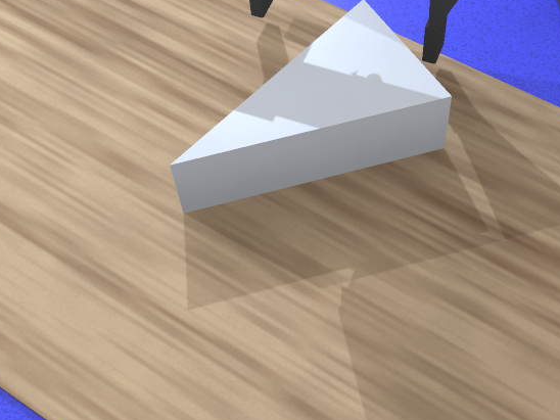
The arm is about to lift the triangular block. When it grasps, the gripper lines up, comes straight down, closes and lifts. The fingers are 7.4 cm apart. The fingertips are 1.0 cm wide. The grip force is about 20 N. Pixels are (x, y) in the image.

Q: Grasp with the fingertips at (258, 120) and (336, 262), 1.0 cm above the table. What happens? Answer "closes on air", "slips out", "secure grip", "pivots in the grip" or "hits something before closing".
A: secure grip
